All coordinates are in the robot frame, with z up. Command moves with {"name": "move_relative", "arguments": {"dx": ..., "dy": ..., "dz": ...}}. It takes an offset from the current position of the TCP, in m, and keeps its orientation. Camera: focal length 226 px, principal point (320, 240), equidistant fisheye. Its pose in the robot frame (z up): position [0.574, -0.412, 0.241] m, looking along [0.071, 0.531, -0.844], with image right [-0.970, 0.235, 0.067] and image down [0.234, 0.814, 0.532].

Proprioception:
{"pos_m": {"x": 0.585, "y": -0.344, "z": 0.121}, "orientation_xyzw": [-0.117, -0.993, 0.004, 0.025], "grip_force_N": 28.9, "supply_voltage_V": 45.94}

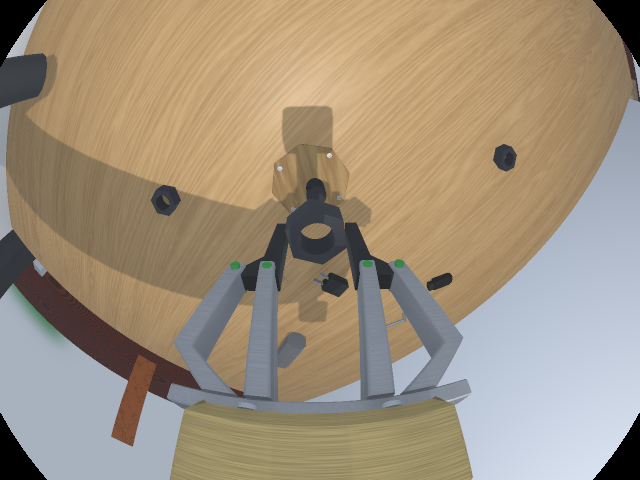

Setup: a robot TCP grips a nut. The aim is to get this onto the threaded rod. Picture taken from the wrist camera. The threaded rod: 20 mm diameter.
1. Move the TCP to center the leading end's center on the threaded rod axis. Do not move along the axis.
{"name": "move_relative", "arguments": {"dx": -0.002, "dy": 0.014, "dz": 0.000}}

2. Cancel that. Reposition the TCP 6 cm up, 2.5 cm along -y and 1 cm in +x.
{"name": "move_relative", "arguments": {"dx": 0.010, "dy": -0.025, "dz": 0.060}}
